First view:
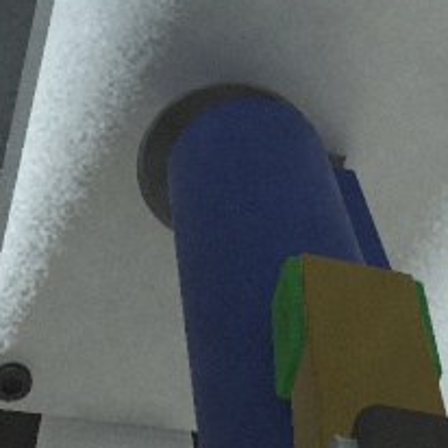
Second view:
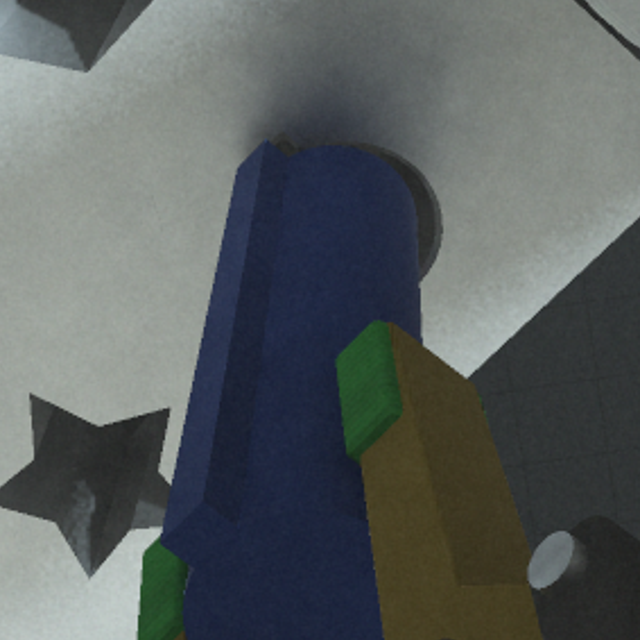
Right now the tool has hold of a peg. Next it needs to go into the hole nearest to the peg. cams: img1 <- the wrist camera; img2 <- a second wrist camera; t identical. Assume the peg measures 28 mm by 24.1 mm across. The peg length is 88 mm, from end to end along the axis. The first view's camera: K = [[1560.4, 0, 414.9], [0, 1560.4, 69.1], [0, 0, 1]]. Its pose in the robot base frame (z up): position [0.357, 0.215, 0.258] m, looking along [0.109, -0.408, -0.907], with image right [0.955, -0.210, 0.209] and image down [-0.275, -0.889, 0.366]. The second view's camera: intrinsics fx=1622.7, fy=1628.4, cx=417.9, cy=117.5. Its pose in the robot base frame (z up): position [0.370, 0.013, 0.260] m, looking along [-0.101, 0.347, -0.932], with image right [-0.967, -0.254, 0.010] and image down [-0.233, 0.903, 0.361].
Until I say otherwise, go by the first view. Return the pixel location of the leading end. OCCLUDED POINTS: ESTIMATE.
(248, 171)
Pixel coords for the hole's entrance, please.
(228, 164)
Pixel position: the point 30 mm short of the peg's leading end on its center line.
(270, 267)
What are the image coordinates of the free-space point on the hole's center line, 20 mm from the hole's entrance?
(242, 225)
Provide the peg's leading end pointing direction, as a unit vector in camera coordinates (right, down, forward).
[-0.20, -0.36, 0.91]
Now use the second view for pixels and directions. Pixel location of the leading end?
(334, 221)
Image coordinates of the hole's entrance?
(350, 228)
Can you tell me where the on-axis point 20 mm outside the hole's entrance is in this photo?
(345, 290)
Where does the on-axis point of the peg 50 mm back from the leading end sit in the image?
(322, 405)
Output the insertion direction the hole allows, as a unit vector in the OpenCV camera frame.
[-0.01, -0.36, 0.93]
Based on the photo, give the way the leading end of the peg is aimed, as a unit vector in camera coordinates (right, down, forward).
[-0.02, -0.37, 0.93]
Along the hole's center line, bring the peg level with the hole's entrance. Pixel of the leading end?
(334, 216)
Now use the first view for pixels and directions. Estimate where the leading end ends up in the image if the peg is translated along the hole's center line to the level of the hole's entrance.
(246, 166)
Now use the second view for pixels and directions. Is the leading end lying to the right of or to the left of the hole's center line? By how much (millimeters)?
Left, 2.4 mm
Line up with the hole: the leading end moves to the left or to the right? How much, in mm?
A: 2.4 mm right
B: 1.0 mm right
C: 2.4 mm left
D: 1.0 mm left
A
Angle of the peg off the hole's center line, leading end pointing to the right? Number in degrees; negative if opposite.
-1
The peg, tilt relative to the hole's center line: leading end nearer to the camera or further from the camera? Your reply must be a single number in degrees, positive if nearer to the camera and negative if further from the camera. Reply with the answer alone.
0
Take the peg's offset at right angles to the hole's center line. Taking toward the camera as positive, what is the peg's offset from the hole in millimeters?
1.6 mm
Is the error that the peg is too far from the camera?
No
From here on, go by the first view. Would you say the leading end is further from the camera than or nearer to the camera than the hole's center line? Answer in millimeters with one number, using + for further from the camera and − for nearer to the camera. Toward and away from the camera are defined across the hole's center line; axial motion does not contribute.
+1.1
